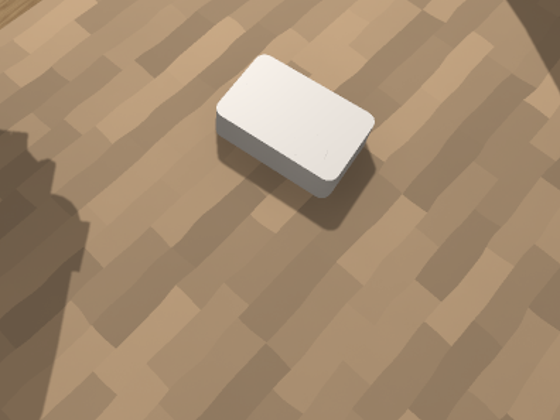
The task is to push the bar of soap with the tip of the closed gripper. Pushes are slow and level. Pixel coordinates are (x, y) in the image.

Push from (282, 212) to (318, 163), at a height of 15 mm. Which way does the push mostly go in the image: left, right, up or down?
up

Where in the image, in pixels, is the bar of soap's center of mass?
(292, 124)

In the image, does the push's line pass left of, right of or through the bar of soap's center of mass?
Right of it

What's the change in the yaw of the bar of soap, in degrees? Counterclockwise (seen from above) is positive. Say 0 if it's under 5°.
26
